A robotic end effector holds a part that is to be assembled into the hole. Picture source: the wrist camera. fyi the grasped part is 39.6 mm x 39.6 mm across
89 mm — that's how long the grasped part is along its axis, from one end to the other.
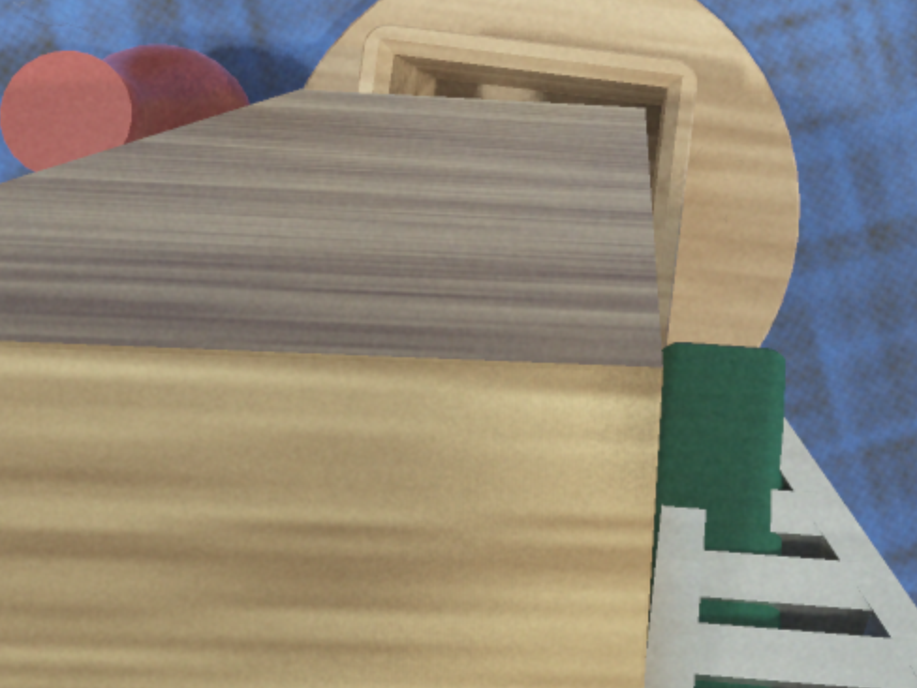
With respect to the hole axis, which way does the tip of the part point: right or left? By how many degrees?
0 degrees
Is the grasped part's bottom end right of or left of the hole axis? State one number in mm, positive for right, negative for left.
-1.3
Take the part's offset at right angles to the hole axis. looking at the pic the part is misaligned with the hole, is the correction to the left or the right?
to the right
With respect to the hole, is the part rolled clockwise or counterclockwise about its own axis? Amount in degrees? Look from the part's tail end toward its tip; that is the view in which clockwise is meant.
4 degrees counterclockwise
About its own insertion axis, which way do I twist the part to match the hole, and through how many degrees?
Clockwise, through 4 degrees.
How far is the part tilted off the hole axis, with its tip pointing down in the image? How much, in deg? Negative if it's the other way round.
-11
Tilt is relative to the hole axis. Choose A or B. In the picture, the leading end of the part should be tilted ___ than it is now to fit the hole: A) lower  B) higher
A
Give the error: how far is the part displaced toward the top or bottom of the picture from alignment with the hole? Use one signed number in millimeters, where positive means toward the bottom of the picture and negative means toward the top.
+6.2 mm
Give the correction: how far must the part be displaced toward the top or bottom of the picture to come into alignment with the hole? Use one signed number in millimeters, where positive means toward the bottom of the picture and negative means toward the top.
-6.2 mm
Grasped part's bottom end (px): [468, 265]
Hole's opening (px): [513, 207]
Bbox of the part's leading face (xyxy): [295, 89, 645, 431]
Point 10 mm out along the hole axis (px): [505, 208]
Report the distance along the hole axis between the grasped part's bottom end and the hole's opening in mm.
Can't tell exactly when looking along the axis: probably 27 to 45 mm. A side view would help.
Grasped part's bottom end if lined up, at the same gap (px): [480, 212]
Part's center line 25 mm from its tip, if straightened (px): [429, 282]
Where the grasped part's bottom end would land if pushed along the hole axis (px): [504, 249]
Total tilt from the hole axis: 11 degrees
